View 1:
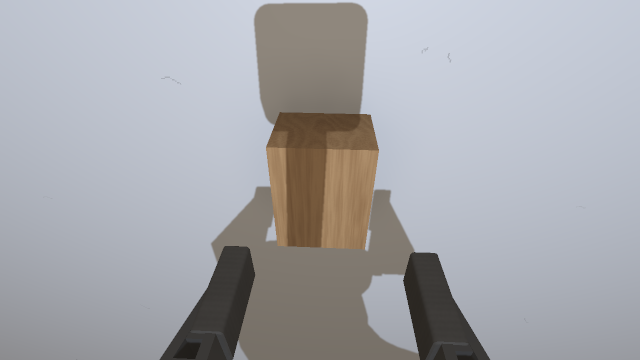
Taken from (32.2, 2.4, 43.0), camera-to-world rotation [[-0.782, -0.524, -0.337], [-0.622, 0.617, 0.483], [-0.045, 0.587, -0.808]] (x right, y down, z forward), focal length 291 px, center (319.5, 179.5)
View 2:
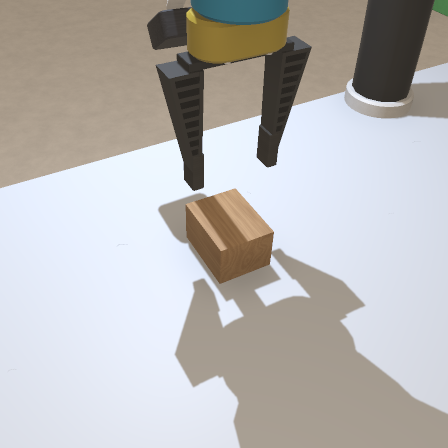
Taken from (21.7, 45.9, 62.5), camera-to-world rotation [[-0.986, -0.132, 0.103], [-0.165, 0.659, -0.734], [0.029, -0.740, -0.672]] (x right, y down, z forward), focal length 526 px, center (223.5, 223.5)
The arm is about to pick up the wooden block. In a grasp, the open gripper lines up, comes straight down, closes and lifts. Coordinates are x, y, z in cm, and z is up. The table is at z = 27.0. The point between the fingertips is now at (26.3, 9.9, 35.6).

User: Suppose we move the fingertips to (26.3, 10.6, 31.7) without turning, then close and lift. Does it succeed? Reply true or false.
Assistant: false

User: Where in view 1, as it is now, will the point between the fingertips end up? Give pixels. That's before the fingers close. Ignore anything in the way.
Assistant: (321, 208)

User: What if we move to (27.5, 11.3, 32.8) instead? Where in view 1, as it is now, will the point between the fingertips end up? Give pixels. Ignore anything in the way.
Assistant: (292, 221)
